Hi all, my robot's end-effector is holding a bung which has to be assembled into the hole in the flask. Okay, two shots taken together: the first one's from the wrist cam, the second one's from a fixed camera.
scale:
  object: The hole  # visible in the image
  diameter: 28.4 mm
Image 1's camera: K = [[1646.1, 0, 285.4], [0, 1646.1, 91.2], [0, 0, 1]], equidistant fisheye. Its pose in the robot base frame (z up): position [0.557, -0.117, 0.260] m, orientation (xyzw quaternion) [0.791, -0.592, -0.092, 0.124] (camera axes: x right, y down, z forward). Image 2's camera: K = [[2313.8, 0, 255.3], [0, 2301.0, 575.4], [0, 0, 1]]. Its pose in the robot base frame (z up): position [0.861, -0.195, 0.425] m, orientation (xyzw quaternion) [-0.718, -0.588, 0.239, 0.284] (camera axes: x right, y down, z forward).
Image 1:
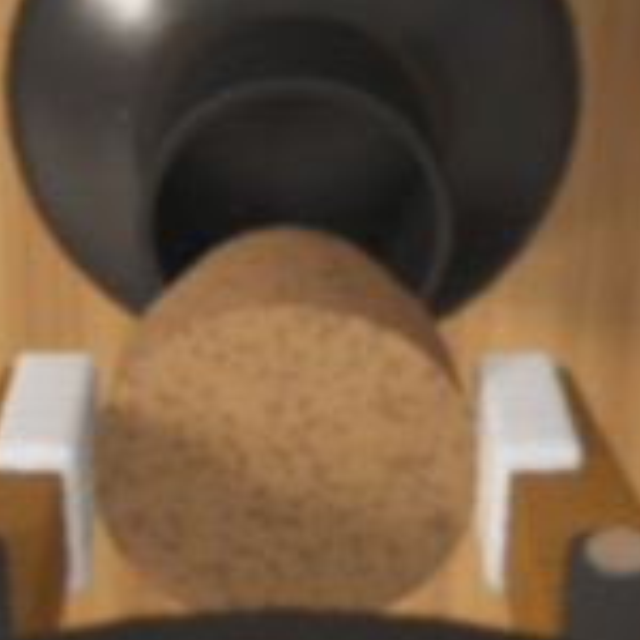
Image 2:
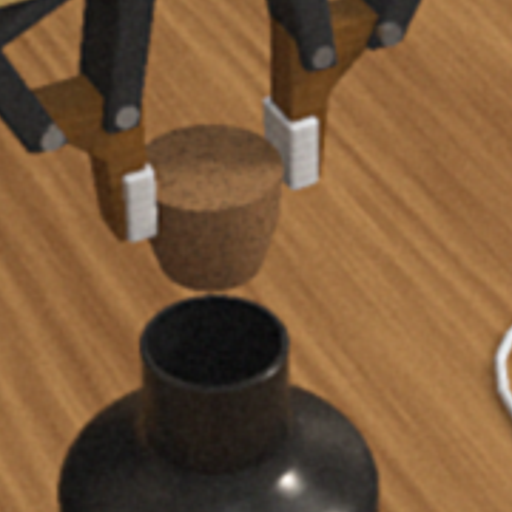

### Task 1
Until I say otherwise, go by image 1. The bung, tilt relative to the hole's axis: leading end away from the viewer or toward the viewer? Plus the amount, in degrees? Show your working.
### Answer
If it were straight, the bung would be seen about 26° from end-on
It's seen about 28° from end-on
Its back end leans 28 - 26 = 2° away from the viewer, so its leading end points toward the viewer
So: toward, 2°
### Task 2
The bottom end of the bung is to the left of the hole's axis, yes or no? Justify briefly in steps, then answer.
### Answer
Leading end at (287, 337), hole at (294, 231)
Gap along the axis ≈ 19.8 mm
Pushed straight in, it lands at (287, 248)
Its miss has a component of 7.5 px to the left
Scale that way ≈ 10.16 px/mm
Offset = 7.5 / 10.16 = 0.7 mm
So: yes
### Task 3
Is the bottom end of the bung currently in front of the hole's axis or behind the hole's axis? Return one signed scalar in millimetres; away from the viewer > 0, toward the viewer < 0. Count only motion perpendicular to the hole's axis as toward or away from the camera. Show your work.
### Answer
Image 1: leading end at (287, 337), hole at (294, 231)
Image 2: leading end at (211, 260), hole at (214, 340)
Let g be the gap along the axis, d the offset away from image 1's camera, and s the offset to the right in image 1
s ≈ -0.7 mm
In image 1 it looks 9.2 mm out along the axis: 0.38 g + 0.92 d + 0.01 s = 9.2
In image 2 it looks 16.3 mm out along the axis: 0.76 g + 0.58 d - 0.29 s = 16.3
Solving: g = 19.8 mm, d = 1.8 mm
So: 1.8
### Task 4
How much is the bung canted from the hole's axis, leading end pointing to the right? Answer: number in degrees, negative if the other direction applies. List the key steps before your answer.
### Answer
Leading end at (287, 337)
20 mm back along its center line: (286, 458)
If it were straight, that would be at (287, 452)
The difference has a component of 1.9 px to the left
At about 13.05 px/mm, that's 1.9 / 13.05 = 0.1 mm
Its back end leans asin(0.1 / 20) = 0° that way
So: 0
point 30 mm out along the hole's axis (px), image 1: (296, 372)
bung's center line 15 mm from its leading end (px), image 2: (209, 199)
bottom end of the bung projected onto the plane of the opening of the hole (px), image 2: (213, 334)
